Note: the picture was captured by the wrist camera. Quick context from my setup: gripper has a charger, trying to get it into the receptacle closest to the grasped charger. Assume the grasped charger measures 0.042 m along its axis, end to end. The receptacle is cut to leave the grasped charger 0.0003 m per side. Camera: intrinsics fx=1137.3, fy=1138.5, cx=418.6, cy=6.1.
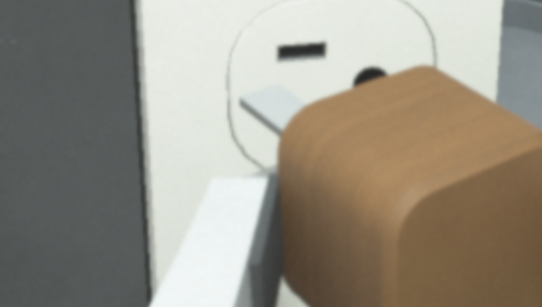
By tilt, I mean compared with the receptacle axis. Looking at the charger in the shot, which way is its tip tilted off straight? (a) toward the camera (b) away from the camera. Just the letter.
a

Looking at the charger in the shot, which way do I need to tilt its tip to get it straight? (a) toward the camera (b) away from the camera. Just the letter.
b

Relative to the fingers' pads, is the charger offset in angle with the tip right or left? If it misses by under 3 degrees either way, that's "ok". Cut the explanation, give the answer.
left

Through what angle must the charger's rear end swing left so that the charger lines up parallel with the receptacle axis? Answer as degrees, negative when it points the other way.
19.5

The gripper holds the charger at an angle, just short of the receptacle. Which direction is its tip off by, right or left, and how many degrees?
Left, 19.5 degrees

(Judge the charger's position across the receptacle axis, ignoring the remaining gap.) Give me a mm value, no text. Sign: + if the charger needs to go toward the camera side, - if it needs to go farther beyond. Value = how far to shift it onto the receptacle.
-4.3

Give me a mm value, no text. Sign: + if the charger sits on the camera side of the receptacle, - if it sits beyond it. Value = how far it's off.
4.3

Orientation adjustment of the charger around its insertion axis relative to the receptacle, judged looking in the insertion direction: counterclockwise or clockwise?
clockwise

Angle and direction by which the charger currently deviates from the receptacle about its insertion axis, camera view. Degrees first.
2.9° counterclockwise
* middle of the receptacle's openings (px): [334, 87]
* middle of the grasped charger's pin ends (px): [291, 122]
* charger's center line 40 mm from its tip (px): [472, 259]
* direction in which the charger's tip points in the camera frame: [-0.61, -0.33, 0.72]
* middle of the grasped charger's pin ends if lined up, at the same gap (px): [352, 123]
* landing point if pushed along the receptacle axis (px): [276, 85]
